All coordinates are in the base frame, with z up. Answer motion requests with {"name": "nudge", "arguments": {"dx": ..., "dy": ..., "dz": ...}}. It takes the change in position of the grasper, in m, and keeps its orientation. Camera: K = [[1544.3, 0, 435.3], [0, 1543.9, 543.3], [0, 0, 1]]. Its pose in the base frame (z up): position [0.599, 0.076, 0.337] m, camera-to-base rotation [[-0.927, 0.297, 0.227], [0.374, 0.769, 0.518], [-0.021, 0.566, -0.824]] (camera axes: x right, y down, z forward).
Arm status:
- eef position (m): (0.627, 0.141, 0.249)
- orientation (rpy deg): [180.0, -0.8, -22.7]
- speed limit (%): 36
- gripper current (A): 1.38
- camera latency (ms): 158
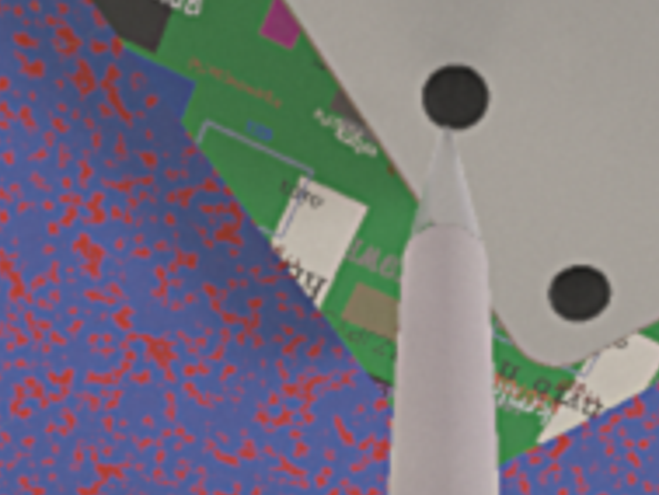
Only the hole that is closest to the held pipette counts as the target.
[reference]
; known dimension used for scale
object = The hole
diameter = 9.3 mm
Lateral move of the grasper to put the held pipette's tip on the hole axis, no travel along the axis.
{"name": "nudge", "arguments": {"dx": -0.001, "dy": -0.001, "dz": 0.000}}

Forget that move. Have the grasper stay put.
{"name": "nudge", "arguments": {"dx": 0.000, "dy": 0.000, "dz": 0.000}}

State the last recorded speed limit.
36%
